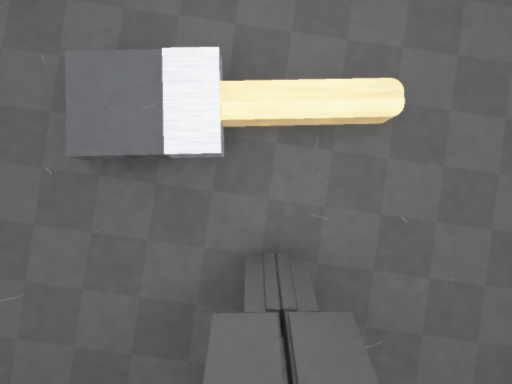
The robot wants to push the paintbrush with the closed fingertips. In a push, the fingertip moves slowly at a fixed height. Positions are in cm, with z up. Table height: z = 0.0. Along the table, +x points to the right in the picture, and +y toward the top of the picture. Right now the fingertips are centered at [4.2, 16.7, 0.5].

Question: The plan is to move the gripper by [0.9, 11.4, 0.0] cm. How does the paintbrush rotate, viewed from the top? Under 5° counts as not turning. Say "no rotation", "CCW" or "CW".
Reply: CCW

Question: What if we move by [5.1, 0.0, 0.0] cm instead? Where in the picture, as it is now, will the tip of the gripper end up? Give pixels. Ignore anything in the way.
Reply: [378, 265]

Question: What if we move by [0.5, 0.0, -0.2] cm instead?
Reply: [285, 265]
